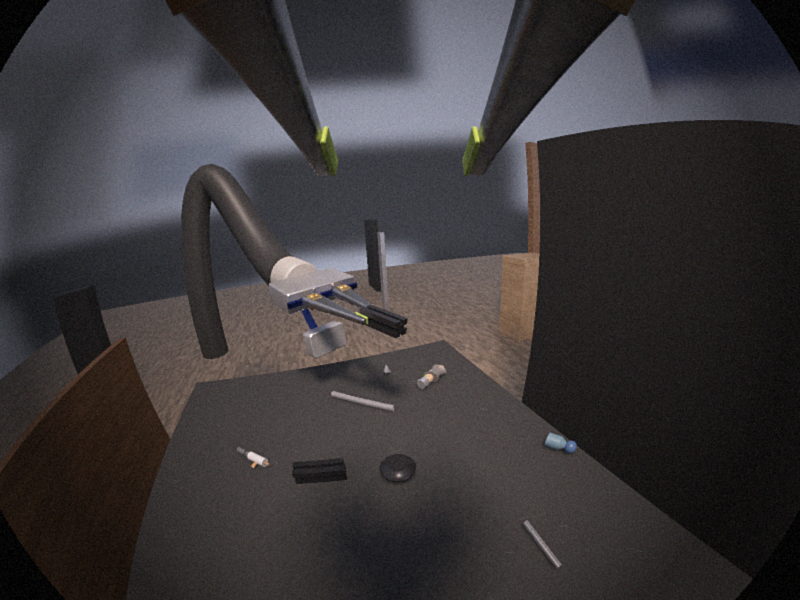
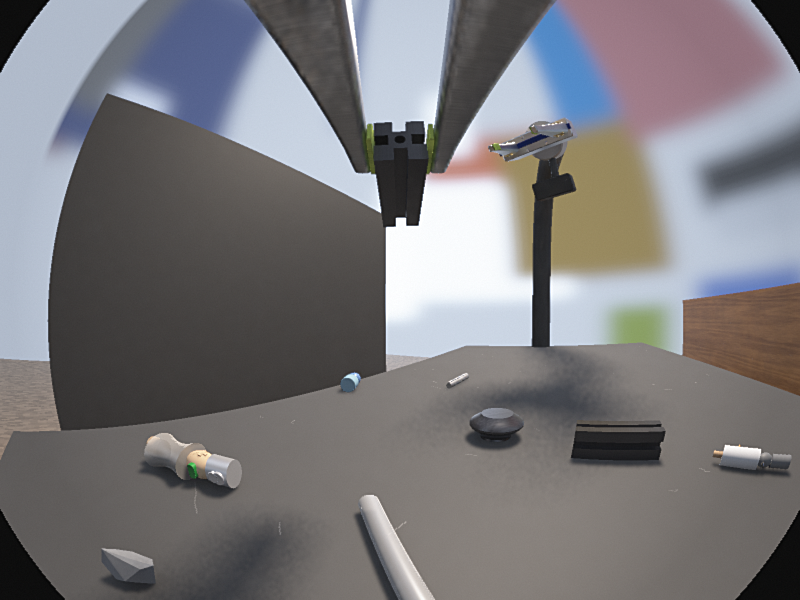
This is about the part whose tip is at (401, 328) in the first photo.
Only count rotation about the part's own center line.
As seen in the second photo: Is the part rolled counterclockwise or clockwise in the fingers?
counterclockwise
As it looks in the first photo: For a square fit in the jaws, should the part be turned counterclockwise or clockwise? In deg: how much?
counterclockwise, 3 deg
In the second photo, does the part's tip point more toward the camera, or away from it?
away
